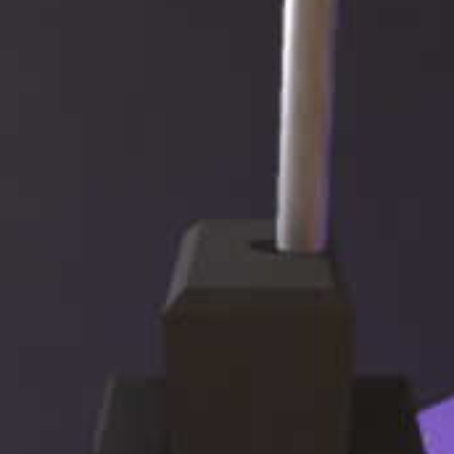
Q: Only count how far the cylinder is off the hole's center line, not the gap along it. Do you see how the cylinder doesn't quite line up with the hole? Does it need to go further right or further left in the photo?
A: It needs to go further left.

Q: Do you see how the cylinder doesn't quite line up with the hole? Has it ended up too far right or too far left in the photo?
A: It's ended up too far right.
